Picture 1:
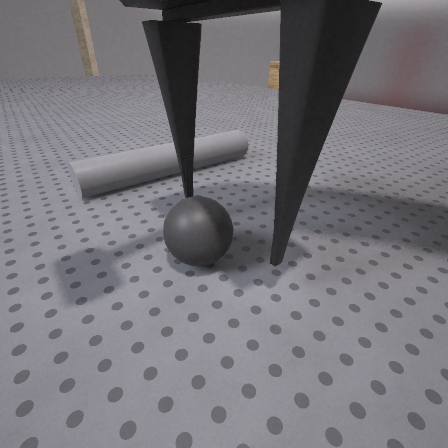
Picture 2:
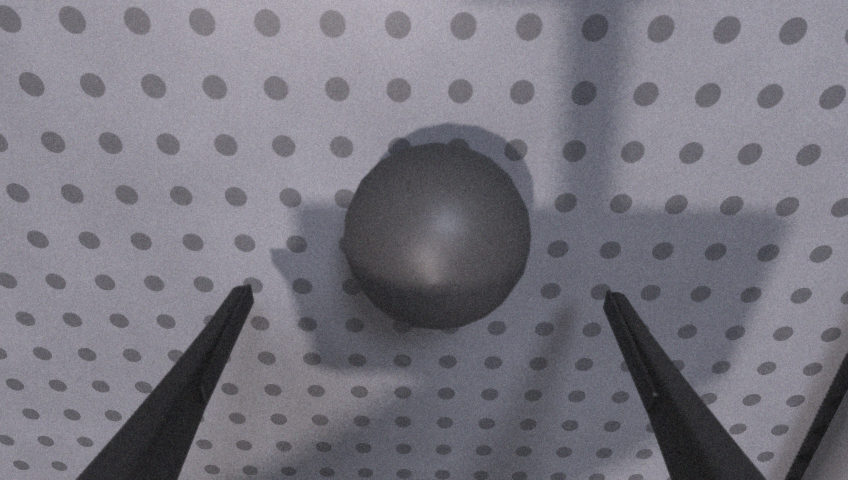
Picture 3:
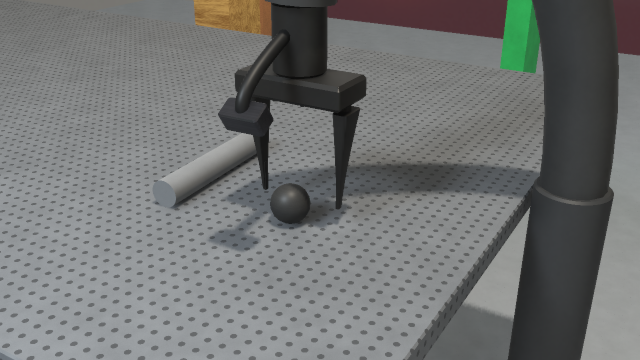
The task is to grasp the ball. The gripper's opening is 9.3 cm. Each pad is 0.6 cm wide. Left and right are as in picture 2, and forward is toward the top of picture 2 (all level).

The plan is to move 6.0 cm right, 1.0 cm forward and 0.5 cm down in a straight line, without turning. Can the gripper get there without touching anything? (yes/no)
no
